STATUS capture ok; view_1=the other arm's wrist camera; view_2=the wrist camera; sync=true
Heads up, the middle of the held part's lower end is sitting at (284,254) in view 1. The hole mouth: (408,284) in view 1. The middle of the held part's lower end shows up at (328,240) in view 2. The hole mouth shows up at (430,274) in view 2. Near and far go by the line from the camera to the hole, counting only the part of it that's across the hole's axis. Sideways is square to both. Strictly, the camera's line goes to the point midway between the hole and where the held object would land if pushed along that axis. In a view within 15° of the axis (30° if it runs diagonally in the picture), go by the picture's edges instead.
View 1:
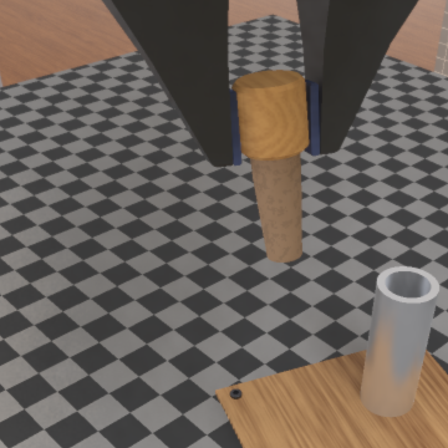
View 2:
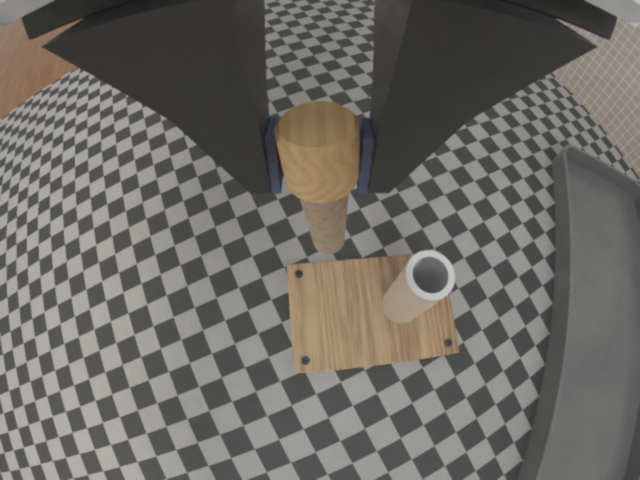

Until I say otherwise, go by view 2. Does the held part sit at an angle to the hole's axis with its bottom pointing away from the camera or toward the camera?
Toward
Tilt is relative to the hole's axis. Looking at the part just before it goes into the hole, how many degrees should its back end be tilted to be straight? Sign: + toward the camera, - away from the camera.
+4.9°
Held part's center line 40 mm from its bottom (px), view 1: (270,103)
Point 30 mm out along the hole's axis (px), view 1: (425,189)
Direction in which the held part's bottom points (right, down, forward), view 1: [0.09, 0.79, 0.61]
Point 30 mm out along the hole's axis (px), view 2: (464,240)
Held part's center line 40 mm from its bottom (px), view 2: (318,142)
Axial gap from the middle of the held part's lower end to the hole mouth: 11.6 mm
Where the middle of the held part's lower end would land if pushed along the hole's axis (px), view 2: (327,253)
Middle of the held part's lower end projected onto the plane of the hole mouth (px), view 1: (283,288)
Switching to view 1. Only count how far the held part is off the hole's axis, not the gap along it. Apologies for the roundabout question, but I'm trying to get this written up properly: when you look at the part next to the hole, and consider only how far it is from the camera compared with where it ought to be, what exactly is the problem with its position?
It's too close to the camera
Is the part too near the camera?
Yes
